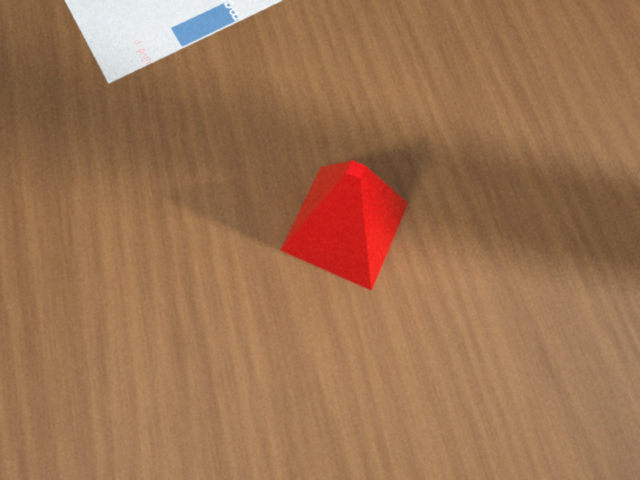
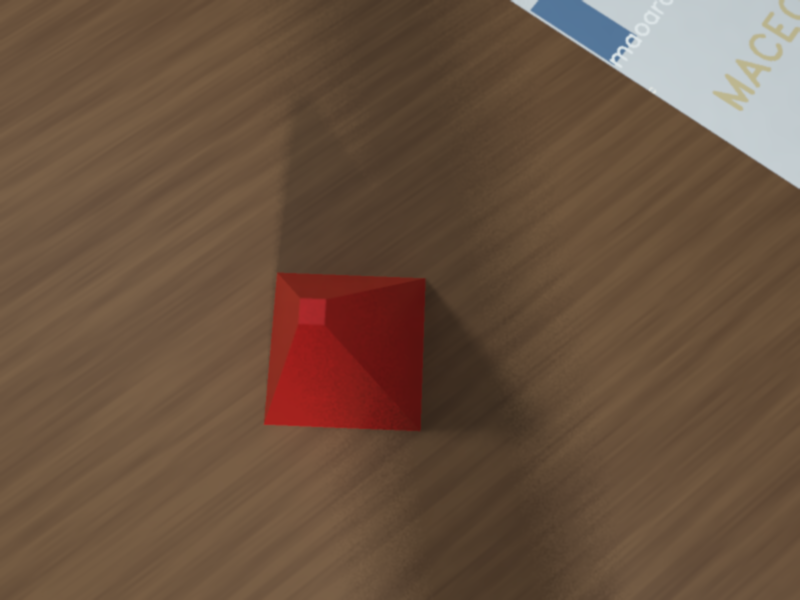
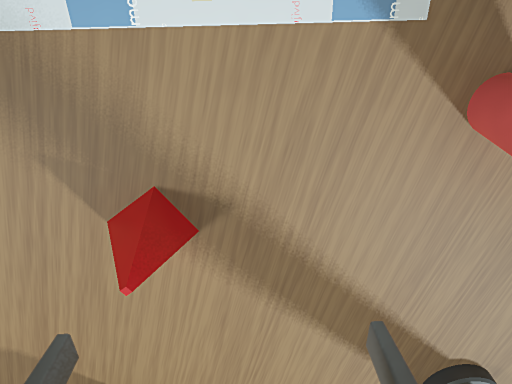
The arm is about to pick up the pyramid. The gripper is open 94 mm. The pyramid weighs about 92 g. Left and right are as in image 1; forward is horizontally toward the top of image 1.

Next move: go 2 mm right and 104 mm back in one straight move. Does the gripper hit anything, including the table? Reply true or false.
false
